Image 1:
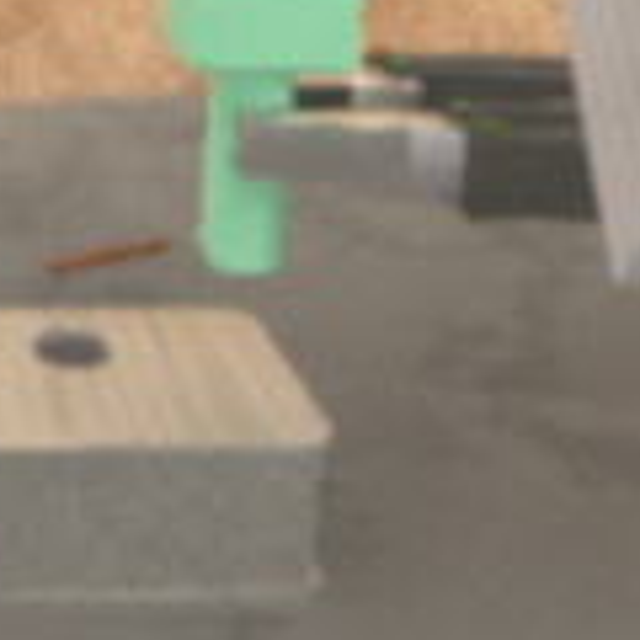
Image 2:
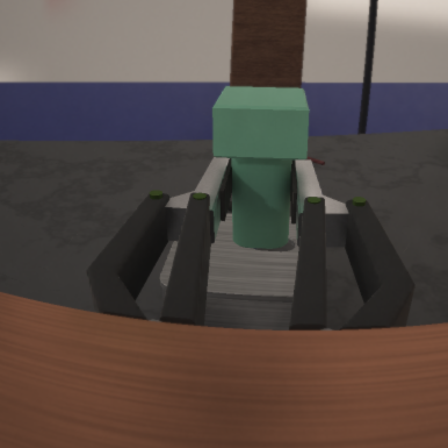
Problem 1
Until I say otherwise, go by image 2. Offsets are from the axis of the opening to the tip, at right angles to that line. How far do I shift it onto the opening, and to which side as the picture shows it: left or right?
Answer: 5.6 mm to the right
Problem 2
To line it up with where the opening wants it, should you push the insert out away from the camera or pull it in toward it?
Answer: Push out
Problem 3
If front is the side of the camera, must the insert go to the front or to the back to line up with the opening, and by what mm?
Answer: To the back, 36.2 mm.
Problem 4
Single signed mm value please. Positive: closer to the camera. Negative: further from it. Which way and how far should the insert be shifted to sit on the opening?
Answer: -36.2
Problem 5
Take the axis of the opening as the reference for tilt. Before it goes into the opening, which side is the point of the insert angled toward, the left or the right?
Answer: It's angled toward the right.
